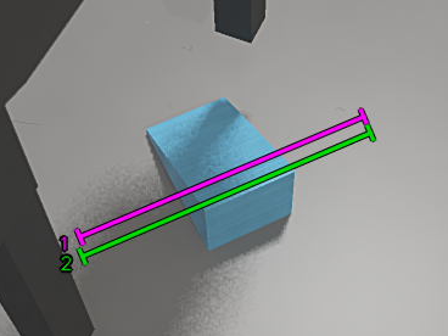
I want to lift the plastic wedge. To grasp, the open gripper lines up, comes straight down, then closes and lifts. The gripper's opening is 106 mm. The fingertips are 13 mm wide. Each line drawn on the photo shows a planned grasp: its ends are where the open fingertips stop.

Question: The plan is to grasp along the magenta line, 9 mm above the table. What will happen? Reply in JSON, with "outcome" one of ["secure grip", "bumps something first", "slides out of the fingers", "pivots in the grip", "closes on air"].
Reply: {"outcome": "secure grip"}
